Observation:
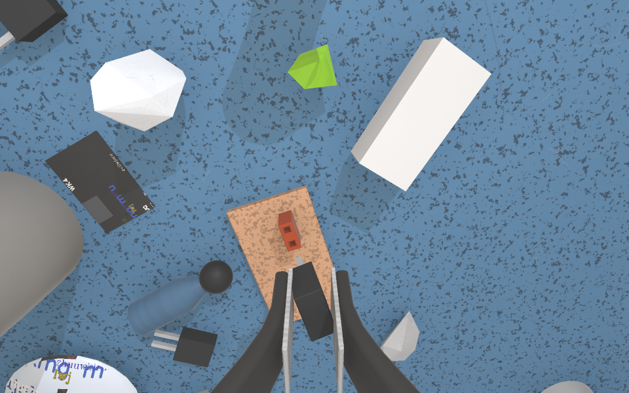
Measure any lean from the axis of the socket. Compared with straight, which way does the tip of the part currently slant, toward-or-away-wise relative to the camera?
Away from the camera
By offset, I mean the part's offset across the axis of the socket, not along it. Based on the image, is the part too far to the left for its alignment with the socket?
No
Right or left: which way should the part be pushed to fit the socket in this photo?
It should be pushed to the left.
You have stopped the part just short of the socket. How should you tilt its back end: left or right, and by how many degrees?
Left, 5.0°
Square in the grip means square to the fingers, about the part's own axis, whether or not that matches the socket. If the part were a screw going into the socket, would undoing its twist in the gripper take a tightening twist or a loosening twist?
It would take a tightening twist of 18.3 degrees.
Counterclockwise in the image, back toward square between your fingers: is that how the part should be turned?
No
